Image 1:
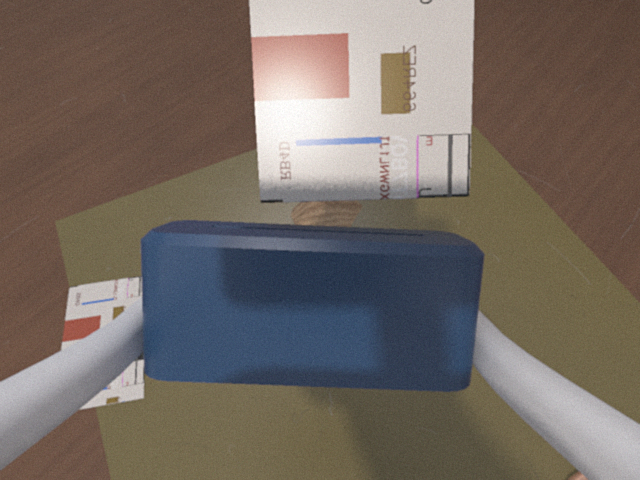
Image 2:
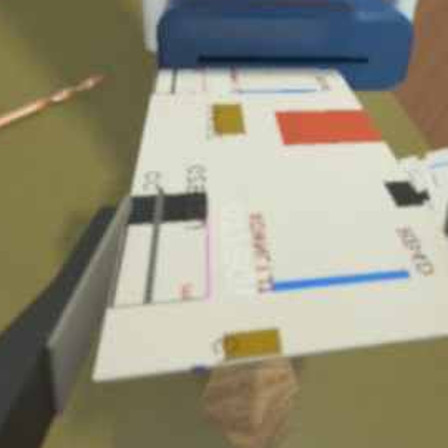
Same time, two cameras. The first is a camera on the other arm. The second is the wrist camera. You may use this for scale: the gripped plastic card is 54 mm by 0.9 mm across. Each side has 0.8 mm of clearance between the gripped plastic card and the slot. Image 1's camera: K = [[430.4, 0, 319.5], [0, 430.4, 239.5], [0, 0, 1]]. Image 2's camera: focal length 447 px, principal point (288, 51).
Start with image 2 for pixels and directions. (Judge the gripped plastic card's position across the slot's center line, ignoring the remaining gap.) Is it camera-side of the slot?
Yes.
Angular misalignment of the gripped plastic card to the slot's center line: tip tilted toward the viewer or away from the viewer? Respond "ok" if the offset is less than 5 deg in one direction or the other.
ok
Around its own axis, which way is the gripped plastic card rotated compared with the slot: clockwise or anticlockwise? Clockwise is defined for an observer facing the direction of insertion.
clockwise
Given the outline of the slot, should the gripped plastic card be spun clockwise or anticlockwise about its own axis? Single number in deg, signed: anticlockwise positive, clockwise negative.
2
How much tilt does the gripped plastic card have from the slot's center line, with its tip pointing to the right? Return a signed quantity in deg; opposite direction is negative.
-4
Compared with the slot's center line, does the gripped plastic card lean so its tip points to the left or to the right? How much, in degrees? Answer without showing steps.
4 deg left
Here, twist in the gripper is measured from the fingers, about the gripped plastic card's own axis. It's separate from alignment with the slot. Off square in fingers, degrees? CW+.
+2°
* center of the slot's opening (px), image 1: (318, 230)
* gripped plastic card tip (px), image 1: (364, 199)
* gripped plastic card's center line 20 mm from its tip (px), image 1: (363, 120)
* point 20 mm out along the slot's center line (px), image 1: (321, 153)
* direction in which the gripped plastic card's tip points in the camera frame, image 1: [0.03, 0.99, 0.16]
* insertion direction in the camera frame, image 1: [-0.04, 0.98, 0.17]
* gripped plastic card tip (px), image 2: (250, 69)
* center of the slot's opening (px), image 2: (285, 59)
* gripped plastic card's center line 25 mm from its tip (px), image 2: (260, 111)
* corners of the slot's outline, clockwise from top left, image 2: (197, 55), (369, 57), (368, 64), (197, 62)
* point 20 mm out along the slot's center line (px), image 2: (291, 88)
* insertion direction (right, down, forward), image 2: [-0.10, -0.38, 0.92]
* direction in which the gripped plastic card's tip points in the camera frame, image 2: [-0.18, -0.39, 0.91]
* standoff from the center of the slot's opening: 8.7 mm
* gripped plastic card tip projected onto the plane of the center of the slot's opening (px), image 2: (249, 58)
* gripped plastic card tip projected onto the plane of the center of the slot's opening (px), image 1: (362, 232)
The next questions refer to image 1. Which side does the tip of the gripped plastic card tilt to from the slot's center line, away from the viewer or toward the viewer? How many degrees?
0 deg
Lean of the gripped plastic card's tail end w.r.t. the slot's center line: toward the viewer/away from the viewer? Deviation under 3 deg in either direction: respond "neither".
neither
